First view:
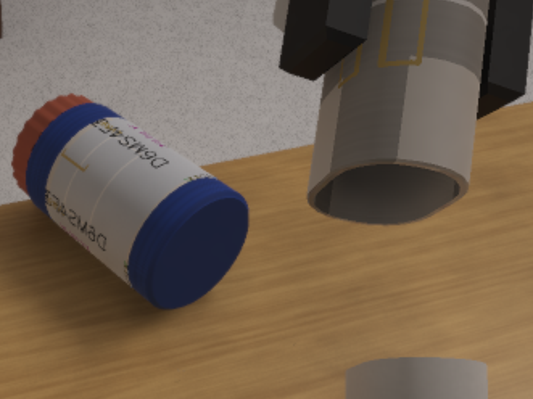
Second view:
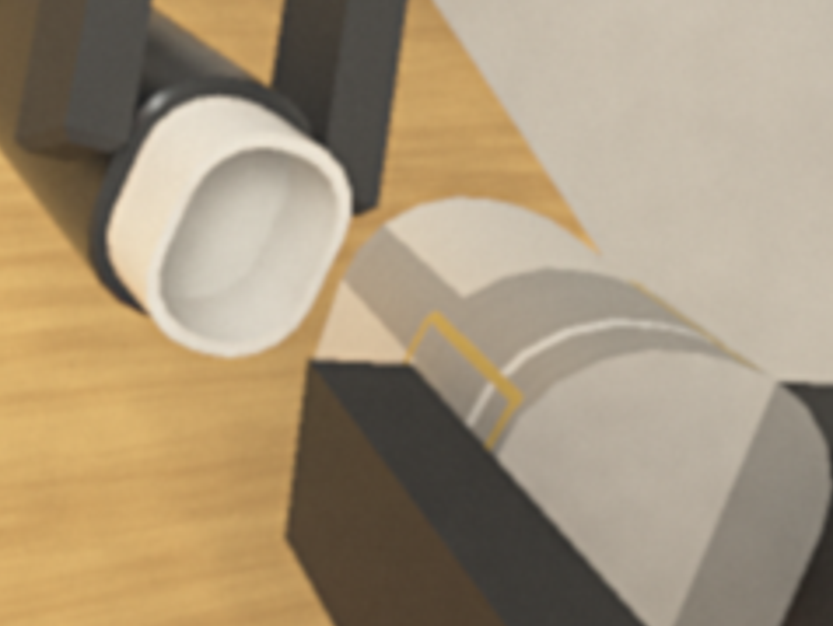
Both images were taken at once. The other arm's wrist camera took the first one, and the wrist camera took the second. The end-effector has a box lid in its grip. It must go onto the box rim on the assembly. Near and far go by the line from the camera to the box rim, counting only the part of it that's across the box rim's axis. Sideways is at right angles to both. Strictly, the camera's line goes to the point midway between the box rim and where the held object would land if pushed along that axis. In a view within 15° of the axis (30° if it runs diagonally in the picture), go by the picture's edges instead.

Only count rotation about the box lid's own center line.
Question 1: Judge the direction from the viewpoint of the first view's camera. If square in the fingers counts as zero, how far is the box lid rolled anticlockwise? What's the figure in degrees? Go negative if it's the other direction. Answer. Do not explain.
+11
